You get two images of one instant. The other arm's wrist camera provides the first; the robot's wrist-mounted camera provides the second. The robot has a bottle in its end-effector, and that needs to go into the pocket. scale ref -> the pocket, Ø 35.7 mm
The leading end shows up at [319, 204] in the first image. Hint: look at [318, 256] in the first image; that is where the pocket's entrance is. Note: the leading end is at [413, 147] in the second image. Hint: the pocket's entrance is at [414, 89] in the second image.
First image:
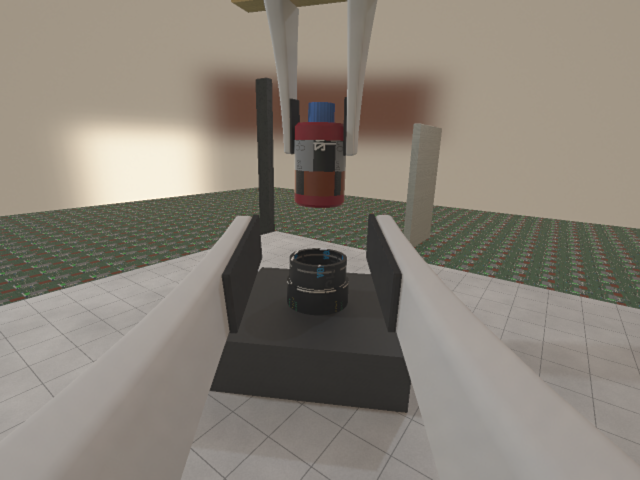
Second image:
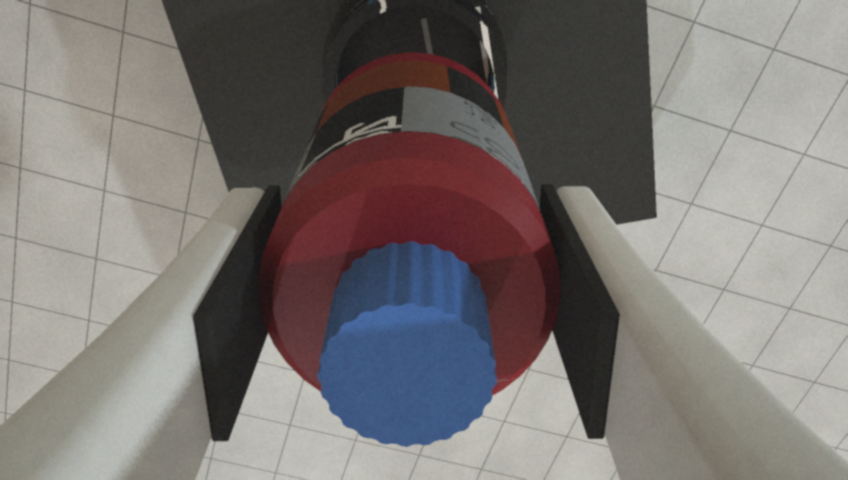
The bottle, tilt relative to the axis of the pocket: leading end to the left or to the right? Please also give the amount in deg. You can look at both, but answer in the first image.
0°
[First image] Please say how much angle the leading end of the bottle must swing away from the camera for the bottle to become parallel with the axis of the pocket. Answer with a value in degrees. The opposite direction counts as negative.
0
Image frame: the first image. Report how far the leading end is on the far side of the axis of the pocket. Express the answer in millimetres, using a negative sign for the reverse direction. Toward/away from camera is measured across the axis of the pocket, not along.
0
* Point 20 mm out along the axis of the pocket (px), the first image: [318, 229]
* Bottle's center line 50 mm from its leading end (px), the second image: [409, 299]
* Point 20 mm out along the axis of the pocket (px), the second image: [414, 116]
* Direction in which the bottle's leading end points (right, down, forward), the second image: [0.00, -0.46, 0.89]
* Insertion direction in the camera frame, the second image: [-0.01, -0.46, 0.89]
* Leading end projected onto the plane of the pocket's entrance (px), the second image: [414, 89]
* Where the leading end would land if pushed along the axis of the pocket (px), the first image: [318, 256]
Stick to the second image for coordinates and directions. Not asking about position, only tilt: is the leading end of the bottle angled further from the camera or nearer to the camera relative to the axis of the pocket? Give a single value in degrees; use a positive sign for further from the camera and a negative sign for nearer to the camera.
0
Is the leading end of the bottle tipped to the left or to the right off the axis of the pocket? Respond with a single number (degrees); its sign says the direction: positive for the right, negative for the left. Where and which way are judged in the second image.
0
